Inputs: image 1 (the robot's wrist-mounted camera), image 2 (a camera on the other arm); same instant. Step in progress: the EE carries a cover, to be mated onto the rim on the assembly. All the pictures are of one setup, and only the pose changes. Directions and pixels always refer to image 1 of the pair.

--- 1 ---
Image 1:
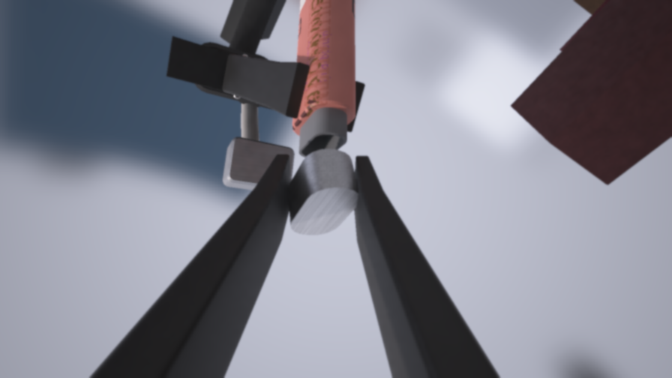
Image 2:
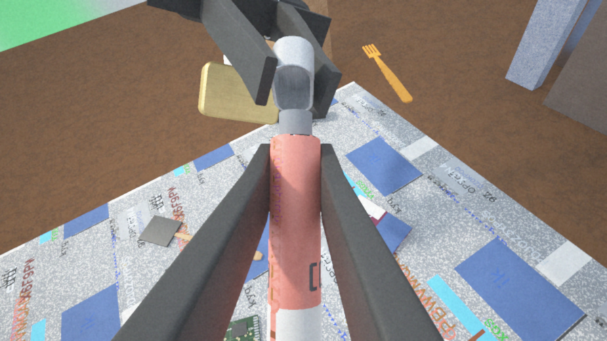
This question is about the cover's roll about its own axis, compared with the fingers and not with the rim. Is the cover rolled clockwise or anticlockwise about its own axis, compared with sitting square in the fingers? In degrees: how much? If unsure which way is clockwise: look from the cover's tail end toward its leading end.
25° clockwise
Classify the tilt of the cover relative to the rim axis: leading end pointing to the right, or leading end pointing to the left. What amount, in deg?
8° left
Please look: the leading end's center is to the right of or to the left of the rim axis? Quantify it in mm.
0.7 mm left
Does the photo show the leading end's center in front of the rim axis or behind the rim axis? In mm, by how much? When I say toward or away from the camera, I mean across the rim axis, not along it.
2.1 mm in front

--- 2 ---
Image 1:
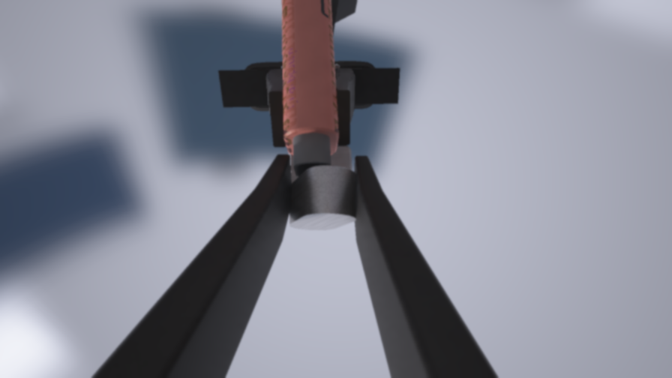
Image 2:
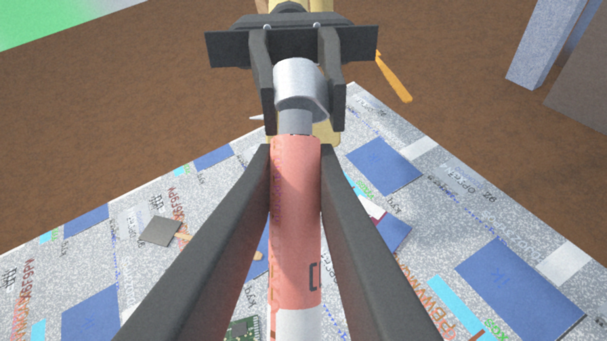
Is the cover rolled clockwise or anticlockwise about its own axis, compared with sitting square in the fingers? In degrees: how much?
24° clockwise
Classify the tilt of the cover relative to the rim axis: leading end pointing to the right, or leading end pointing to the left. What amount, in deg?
4° right
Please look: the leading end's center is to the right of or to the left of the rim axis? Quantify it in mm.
2.8 mm right
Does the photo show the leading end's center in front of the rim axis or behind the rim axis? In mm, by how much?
0.1 mm behind

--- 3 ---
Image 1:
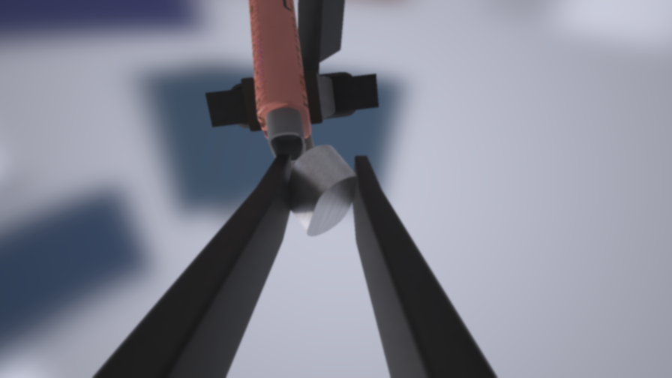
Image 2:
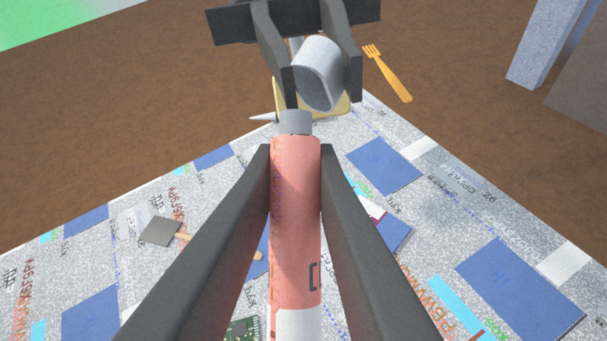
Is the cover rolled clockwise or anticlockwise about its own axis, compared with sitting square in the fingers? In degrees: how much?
18° clockwise
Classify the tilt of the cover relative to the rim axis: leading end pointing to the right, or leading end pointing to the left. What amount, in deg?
25° left
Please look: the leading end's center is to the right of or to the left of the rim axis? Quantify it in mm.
5.5 mm right
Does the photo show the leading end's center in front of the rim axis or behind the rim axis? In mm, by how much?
2.4 mm in front

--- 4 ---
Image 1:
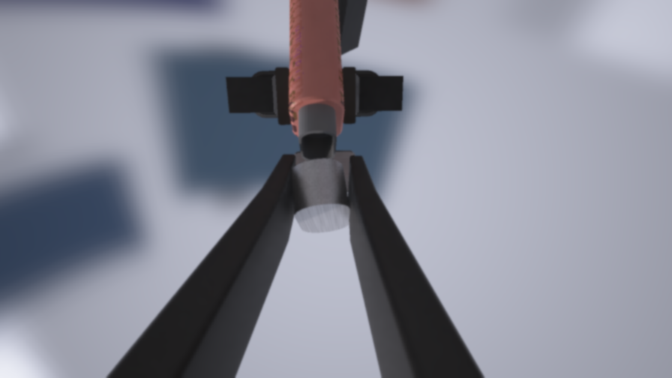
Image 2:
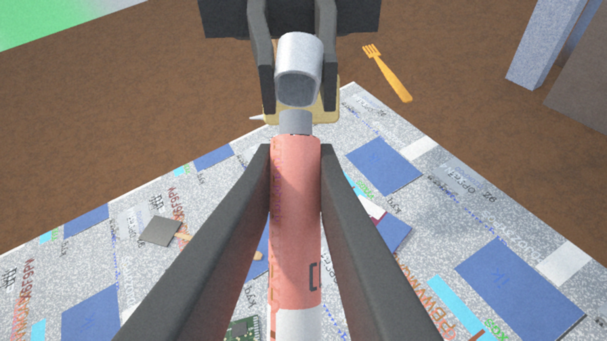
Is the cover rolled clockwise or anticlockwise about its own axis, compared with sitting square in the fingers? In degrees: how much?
4° anticlockwise
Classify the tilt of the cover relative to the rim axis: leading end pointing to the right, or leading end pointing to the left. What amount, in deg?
5° left
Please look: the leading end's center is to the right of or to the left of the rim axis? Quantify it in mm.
0.1 mm right
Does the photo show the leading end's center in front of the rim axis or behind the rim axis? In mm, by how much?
4.6 mm behind

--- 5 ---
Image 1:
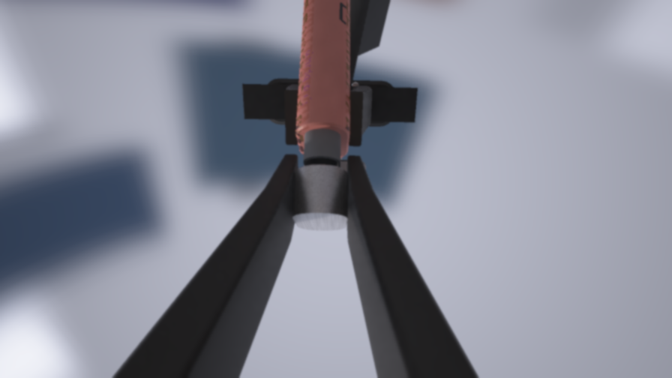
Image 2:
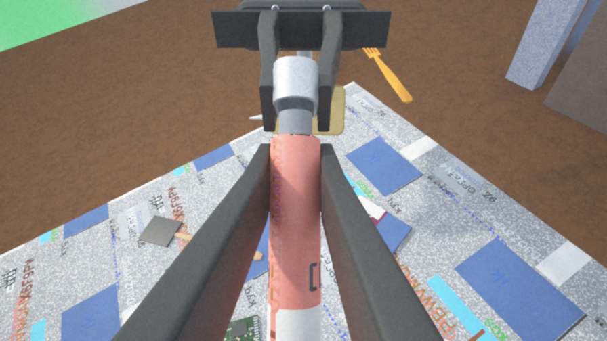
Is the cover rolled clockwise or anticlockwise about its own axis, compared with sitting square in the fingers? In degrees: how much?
0°
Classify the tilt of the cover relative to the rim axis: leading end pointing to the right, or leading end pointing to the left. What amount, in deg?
0°
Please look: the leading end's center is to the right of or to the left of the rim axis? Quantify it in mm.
0.0 mm
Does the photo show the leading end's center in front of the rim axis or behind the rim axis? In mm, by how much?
0.0 mm
